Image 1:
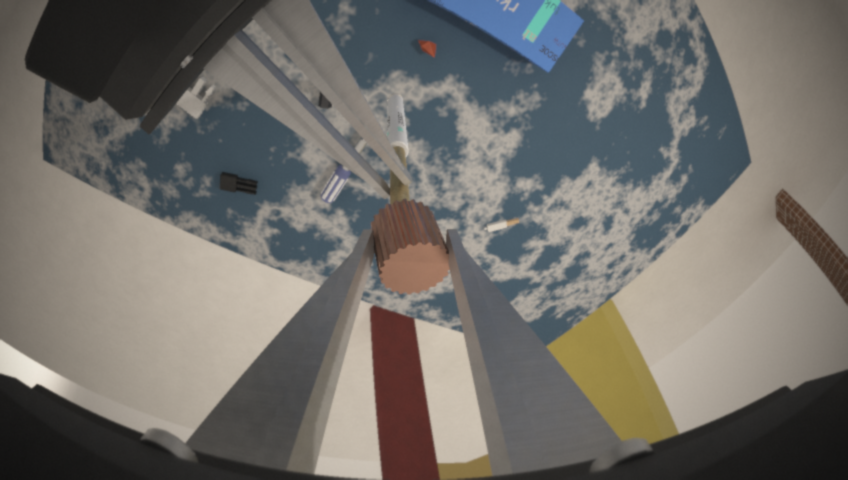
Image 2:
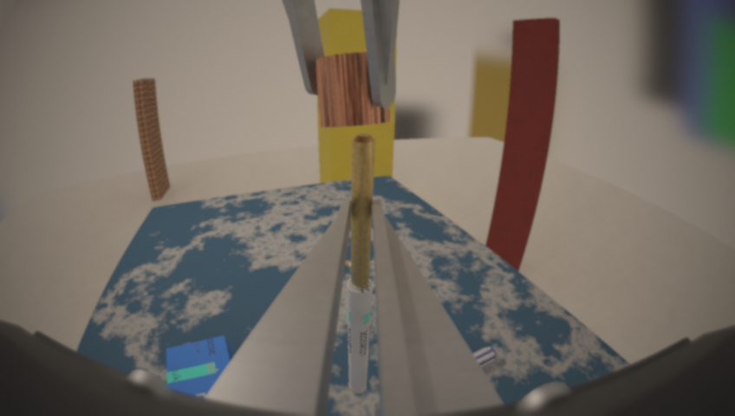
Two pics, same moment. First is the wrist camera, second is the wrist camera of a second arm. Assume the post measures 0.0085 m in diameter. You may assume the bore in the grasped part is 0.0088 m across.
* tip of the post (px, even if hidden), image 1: x=401, y=227
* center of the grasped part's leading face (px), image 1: x=402, y=225
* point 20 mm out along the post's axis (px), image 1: x=403, y=262
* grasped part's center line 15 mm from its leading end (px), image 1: x=411, y=253
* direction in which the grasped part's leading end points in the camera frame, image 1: [-0.24, -0.66, 0.72]
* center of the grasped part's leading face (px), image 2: x=355, y=123
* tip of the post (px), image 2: x=363, y=134
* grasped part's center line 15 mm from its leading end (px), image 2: x=352, y=80
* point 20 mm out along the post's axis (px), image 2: x=365, y=80
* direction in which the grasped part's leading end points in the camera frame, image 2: [0.07, 0.93, 0.36]
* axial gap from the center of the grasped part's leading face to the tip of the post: 0.0051 m
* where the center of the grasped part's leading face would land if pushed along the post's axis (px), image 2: x=355, y=137
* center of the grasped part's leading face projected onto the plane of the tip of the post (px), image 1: x=402, y=217
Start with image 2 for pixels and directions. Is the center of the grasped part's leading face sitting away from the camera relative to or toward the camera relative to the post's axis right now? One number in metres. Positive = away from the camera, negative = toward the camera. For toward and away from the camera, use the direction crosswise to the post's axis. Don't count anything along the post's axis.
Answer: -0.0037
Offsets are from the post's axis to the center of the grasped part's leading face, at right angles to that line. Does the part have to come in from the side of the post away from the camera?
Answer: No
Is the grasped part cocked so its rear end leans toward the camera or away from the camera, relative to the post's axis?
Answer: away
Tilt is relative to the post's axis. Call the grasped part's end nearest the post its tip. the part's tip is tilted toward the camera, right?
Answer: yes
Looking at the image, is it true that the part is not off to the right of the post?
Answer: Yes
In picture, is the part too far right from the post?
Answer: No
